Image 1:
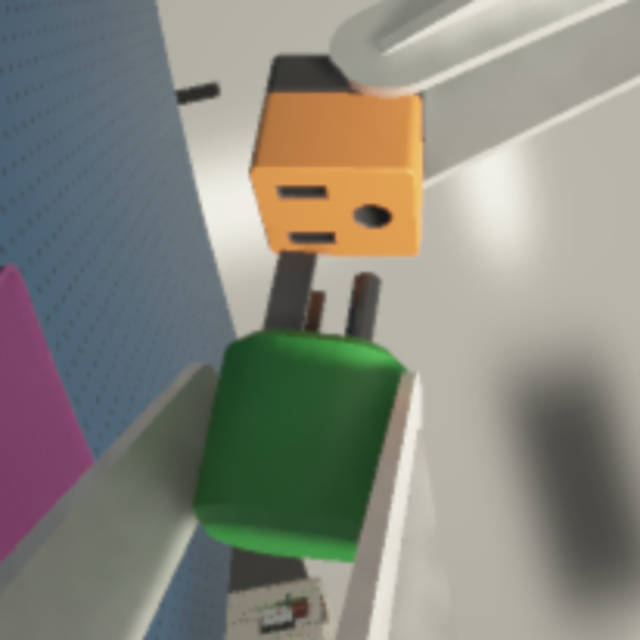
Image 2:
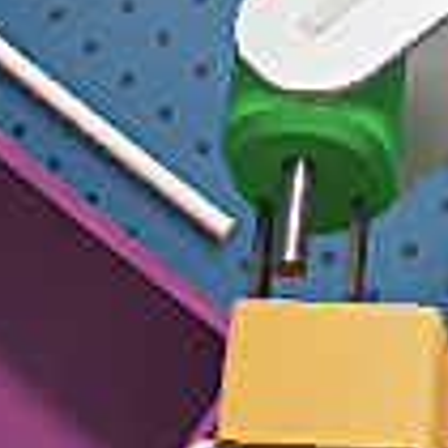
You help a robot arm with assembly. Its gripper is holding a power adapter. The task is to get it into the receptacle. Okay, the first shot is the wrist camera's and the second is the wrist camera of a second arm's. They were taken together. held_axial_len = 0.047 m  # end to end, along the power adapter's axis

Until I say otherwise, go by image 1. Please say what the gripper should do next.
Tilt the power adapter's back end 4° right and 3° closer to the camera, pivoting on its tip. Shift the power adapter 8 mm closer to the camera. Then guide it straight in.
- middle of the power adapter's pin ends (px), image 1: (333, 274)
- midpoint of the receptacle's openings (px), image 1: (337, 216)
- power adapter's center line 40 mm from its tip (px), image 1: (296, 502)
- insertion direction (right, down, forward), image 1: [-0.03, -0.80, 0.60]
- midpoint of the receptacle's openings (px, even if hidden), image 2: (351, 342)
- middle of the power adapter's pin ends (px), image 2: (296, 293)
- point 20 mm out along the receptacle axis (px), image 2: (366, 194)
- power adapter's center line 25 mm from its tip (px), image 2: (315, 126)
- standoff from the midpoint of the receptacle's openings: 7 mm
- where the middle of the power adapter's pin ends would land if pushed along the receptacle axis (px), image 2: (291, 342)
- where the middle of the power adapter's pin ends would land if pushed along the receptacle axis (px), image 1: (337, 242)
